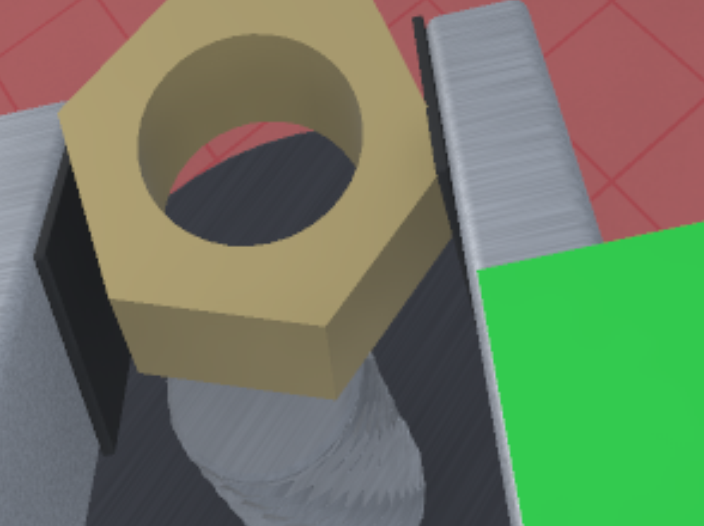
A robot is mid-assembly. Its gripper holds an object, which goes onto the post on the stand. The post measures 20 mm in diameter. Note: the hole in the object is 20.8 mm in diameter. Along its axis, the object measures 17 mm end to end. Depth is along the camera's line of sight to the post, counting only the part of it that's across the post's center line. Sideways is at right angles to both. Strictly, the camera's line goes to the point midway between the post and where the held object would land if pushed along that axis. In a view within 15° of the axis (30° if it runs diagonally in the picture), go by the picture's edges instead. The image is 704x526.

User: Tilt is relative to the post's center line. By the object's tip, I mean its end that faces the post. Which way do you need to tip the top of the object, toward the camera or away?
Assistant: away
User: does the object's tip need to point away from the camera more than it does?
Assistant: no
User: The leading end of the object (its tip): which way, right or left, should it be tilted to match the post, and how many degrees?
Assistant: Right, 7°
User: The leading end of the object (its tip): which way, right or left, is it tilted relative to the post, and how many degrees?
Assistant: Left, 7°
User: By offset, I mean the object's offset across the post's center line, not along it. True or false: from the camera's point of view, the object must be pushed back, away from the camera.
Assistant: False
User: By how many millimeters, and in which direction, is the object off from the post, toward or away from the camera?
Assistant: 10.4 mm away from the camera
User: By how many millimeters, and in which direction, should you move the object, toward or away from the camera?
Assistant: 10.4 mm toward the camera
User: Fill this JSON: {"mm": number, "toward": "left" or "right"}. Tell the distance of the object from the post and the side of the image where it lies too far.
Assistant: {"mm": 7.4, "toward": "right"}
